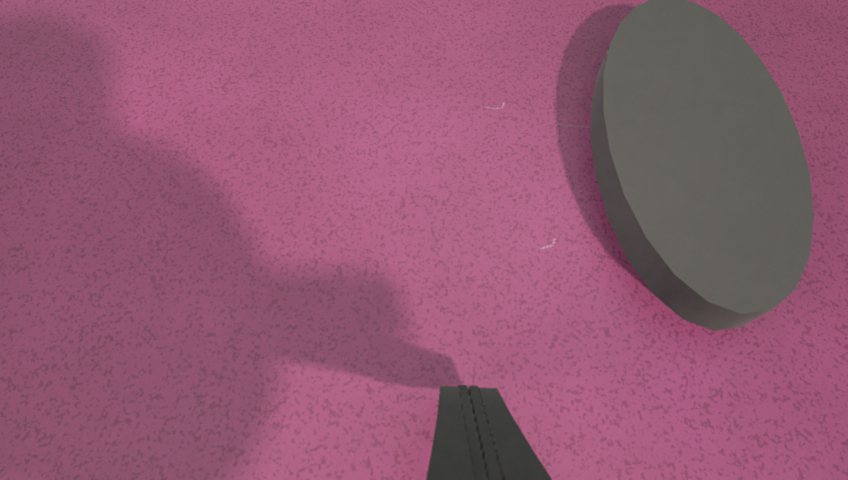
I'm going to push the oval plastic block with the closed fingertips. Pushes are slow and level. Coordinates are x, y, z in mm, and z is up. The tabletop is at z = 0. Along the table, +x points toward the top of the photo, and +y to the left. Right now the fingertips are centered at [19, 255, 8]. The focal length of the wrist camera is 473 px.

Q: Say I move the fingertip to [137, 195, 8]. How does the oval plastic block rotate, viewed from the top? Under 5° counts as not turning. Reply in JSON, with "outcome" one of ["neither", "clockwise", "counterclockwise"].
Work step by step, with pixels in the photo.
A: The push goes from [467, 396] to [617, 61].
In the photo, it goes mostly up.
The center of mass is at [689, 134]. Projected to the push's height, it's at [692, 131].
The push's line passes left of the center of mass.
Pushing up, left of the center of mass, turns it clockwise.
Answer: {"outcome": "clockwise"}

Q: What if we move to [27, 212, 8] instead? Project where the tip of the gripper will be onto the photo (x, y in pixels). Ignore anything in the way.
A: [639, 365]
